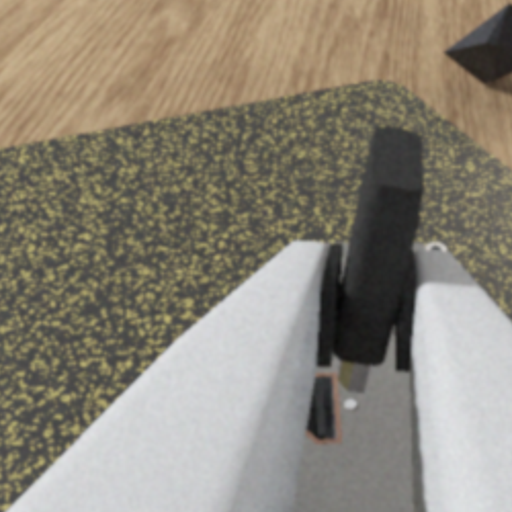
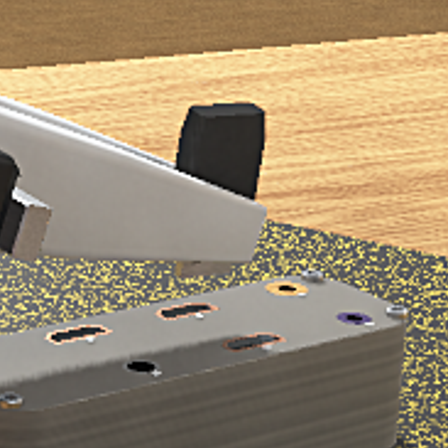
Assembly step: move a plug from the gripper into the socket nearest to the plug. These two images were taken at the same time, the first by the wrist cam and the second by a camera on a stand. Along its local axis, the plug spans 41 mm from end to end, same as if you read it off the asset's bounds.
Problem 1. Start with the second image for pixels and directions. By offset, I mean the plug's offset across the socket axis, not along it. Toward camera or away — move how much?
4.3 mm away from the camera.

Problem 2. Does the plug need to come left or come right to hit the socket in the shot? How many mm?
Left, 3.1 mm

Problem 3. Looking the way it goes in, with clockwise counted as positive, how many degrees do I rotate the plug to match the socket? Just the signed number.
-8

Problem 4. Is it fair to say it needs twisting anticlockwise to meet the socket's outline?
Yes

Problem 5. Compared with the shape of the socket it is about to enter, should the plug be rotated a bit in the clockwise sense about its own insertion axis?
No

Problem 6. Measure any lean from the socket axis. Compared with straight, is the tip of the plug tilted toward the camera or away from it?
The tip is tilted 5° away from the camera.

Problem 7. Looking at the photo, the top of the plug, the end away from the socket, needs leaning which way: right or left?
left

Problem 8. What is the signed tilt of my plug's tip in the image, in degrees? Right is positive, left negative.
-5°

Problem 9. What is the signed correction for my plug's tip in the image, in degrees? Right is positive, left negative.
5°
